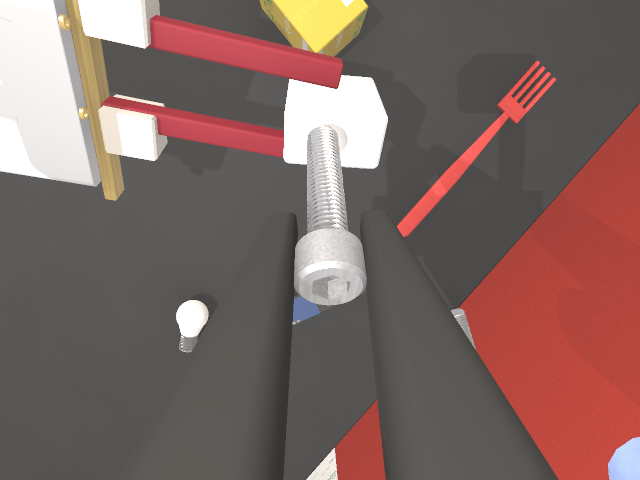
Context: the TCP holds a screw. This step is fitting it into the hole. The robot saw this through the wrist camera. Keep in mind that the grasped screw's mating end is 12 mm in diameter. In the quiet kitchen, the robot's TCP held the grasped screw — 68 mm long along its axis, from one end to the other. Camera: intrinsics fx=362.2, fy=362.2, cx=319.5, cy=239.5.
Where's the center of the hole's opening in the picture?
(330, 140)
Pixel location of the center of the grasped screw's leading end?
(322, 138)
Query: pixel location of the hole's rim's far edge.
(331, 155)
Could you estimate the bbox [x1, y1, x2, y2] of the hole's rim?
[313, 124, 347, 155]
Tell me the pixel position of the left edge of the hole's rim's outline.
(313, 141)
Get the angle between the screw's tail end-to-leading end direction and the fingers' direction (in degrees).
2°
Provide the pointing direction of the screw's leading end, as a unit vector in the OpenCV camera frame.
[-0.03, -0.74, 0.67]
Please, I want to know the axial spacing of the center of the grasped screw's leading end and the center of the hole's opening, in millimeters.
5.0 mm
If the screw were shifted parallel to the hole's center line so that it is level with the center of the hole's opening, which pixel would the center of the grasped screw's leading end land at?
(322, 133)
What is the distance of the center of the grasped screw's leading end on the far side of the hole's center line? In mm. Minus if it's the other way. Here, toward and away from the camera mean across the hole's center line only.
-3.3
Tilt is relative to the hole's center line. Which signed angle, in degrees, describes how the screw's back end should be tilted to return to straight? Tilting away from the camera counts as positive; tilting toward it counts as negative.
-6°
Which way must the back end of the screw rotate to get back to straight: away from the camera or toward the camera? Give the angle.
Toward the camera, 6°
